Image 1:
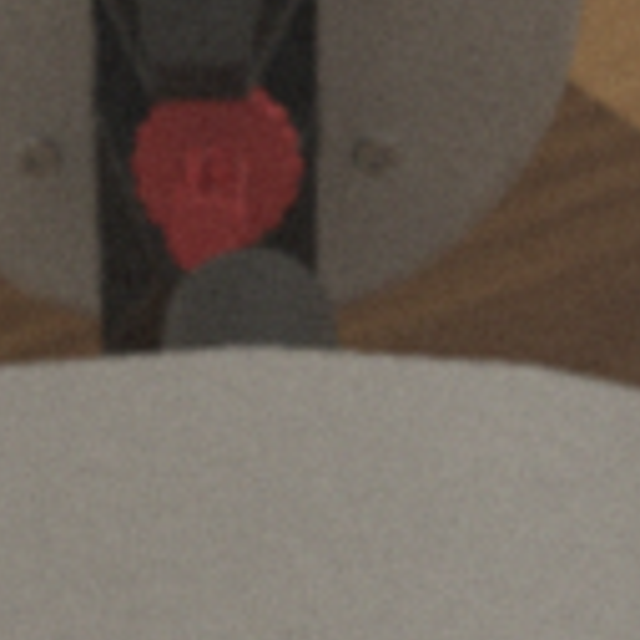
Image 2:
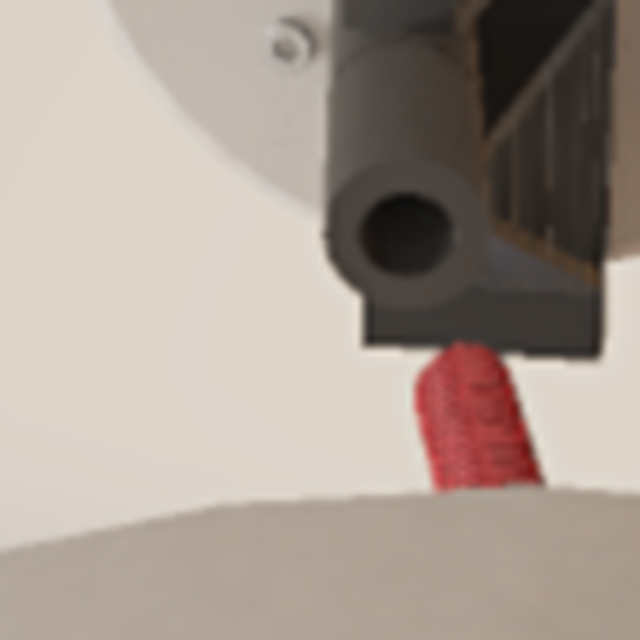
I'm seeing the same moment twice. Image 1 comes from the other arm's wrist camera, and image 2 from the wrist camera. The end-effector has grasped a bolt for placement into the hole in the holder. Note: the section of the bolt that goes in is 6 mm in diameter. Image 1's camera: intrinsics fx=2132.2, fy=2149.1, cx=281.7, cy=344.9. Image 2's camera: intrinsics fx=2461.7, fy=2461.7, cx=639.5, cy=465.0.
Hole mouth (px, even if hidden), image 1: (251, 329)
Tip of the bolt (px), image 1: (205, 236)
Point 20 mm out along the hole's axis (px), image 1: (250, 221)
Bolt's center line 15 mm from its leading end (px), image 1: (212, 193)
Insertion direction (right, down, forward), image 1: [0.02, 0.39, -0.92]
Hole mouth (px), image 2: (406, 235)
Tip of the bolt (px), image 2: (462, 388)
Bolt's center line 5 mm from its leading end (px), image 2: (476, 437)
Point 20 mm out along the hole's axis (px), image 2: (409, 395)
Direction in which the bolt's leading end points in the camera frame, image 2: [-0.20, -0.55, 0.81]
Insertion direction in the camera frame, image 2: [-0.09, -0.54, 0.83]
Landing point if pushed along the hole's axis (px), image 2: (451, 188)
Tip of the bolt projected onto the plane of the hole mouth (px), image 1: (199, 371)
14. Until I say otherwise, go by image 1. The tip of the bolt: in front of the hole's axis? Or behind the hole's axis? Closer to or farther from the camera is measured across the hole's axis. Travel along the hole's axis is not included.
Behind
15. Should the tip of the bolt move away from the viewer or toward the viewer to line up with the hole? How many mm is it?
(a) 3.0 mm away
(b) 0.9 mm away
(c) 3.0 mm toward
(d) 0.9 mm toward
c
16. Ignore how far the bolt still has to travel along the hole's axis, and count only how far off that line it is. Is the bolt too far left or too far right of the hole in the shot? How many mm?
Left, 3.3 mm
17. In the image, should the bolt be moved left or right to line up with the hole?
Right
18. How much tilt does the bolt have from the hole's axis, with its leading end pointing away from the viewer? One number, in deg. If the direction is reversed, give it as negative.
-6.7
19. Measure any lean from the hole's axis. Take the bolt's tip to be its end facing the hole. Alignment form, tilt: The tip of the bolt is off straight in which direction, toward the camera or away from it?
The tip is off straight by 6.7° toward the camera.
